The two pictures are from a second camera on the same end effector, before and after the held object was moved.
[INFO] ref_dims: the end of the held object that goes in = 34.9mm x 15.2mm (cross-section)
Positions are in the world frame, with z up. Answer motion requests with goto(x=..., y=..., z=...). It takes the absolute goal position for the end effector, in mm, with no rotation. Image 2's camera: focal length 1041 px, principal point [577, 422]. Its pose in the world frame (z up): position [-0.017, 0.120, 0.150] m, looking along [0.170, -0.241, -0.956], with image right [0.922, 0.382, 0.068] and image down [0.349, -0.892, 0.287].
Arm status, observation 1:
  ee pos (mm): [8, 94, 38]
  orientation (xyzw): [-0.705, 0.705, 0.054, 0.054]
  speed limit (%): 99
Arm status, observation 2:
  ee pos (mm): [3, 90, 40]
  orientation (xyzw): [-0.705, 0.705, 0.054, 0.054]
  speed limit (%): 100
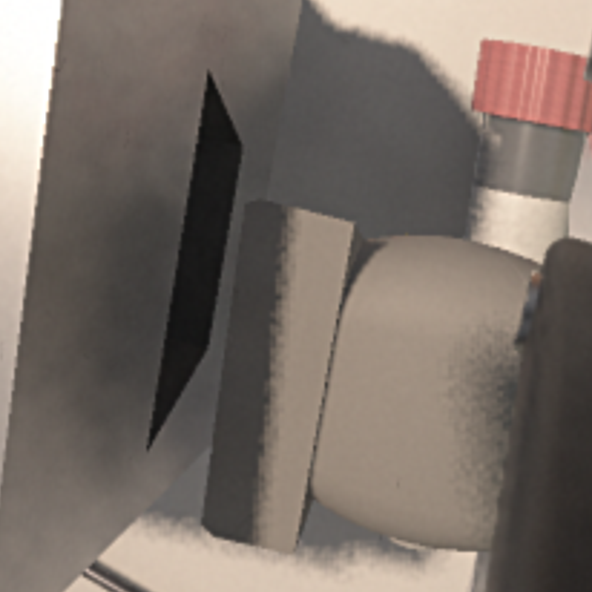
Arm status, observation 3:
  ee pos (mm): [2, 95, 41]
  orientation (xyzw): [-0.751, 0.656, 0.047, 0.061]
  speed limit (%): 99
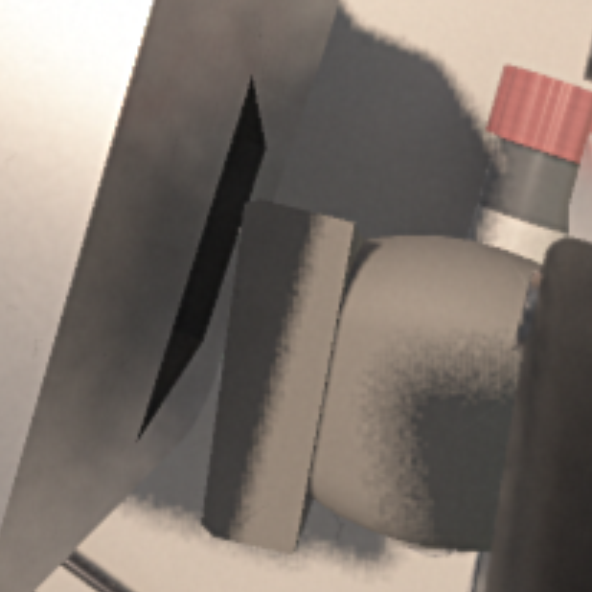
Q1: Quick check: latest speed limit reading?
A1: 99%
